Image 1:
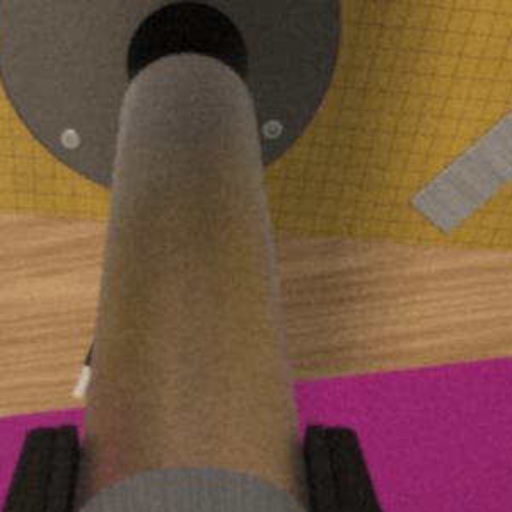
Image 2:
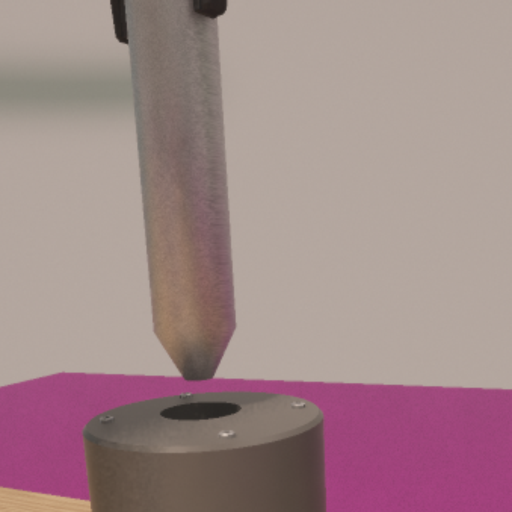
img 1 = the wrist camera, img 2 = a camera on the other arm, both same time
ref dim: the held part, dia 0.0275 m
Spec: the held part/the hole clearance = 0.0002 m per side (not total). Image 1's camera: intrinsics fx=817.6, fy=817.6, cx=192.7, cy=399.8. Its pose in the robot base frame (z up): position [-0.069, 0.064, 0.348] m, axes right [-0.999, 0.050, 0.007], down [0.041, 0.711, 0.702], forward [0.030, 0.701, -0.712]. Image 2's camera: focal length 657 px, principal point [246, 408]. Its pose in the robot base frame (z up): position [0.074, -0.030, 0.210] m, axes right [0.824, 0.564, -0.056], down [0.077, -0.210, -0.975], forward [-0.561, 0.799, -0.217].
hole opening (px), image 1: [187, 65]
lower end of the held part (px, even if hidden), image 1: [187, 86]
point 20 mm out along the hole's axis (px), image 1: [187, 104]
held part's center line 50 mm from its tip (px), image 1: [188, 209]
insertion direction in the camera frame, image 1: [-0.01, -0.70, 0.71]
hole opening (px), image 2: [200, 410]
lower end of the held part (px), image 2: [198, 378]
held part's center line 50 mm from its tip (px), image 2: [187, 225]
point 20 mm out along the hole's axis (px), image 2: [196, 352]
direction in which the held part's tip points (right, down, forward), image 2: [0.06, 0.97, 0.21]
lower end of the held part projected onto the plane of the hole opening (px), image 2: [201, 410]
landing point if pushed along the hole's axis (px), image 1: [187, 66]
